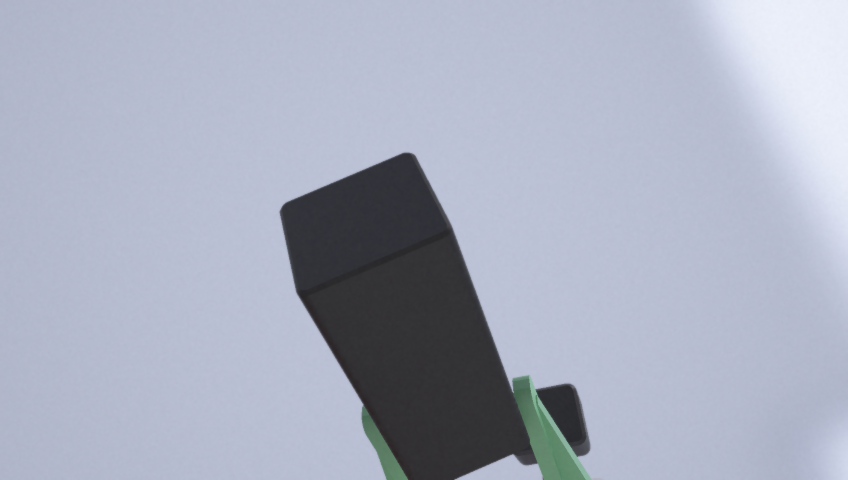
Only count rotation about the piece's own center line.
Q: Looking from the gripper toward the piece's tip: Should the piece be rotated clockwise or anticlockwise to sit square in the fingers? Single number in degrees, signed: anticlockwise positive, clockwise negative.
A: 16.8
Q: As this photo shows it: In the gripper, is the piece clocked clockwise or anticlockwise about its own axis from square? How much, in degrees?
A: Anticlockwise, 16.8°
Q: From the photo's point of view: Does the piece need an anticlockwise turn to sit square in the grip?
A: No
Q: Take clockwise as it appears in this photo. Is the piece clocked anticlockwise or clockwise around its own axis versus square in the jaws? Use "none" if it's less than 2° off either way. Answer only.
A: Anticlockwise
